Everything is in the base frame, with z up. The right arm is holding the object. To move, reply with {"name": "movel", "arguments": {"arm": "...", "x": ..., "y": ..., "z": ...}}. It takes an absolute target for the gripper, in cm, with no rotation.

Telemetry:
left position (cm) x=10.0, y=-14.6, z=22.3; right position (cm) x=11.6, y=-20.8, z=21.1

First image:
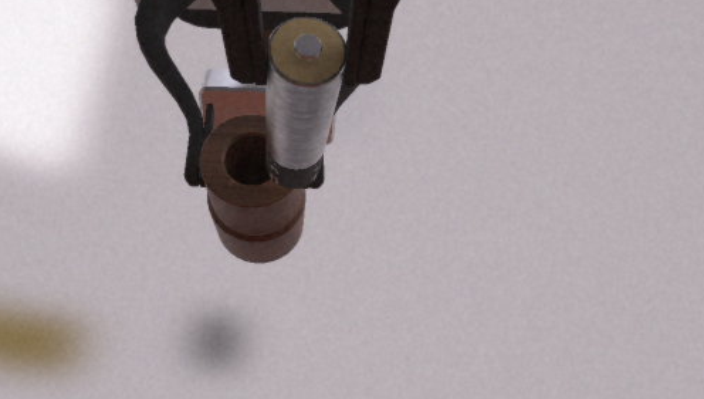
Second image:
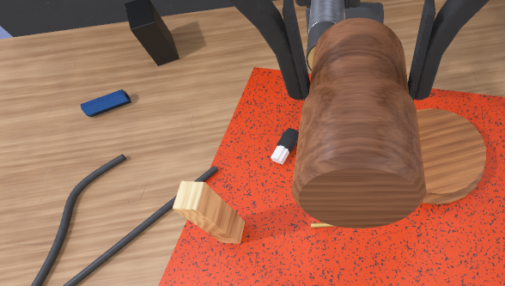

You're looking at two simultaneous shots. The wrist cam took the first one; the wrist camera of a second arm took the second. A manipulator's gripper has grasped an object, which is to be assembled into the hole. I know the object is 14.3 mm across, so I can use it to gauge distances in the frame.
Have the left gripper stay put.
{"name": "movel", "arguments": {"arm": "left", "x": 10.0, "y": -14.6, "z": 22.3}}
